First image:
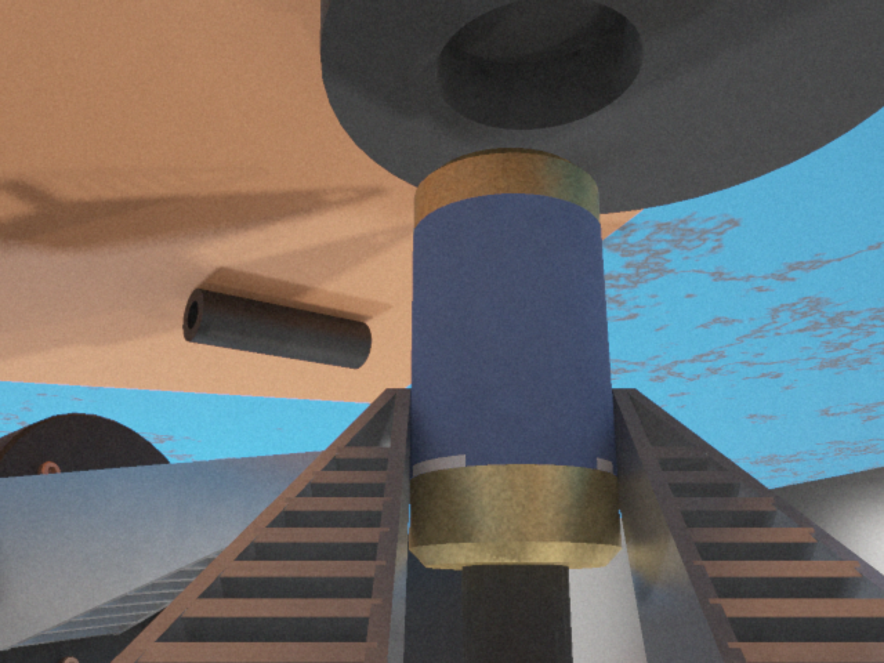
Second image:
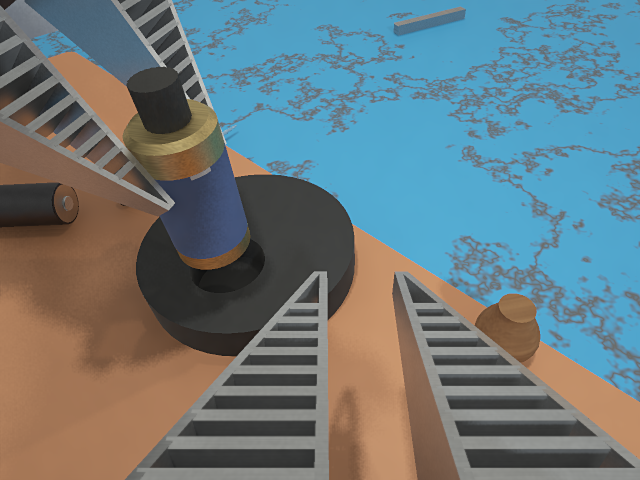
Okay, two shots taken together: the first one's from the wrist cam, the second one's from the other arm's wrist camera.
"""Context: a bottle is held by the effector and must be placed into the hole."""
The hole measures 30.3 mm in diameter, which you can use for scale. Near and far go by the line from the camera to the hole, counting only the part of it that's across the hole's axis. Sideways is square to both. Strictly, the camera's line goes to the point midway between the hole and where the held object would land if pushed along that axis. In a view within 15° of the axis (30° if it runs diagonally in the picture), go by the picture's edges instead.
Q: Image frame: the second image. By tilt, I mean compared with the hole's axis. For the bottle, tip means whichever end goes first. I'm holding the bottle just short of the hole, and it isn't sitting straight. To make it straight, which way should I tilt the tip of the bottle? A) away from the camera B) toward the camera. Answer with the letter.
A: B
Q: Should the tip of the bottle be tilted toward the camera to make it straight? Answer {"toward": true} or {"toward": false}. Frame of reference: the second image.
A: {"toward": true}
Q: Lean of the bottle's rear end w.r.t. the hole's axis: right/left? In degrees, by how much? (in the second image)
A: left, 1°
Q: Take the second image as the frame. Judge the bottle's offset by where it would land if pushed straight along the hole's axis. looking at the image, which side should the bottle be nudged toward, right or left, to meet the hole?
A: right
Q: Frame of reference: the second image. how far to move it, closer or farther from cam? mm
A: farther, 6.3 mm
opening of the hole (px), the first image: (538, 71)
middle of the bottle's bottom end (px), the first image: (505, 188)
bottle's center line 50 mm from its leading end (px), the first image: (514, 550)
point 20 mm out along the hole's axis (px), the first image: (550, 192)
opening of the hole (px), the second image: (227, 263)
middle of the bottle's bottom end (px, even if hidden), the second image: (215, 244)
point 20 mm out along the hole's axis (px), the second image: (215, 227)
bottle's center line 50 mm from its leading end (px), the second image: (170, 126)
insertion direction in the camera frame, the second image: [0.06, 0.69, 0.72]
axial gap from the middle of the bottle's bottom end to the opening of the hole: 17.5 mm
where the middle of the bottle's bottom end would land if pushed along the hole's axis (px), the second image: (226, 275)
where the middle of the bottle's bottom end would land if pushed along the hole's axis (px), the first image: (497, 85)
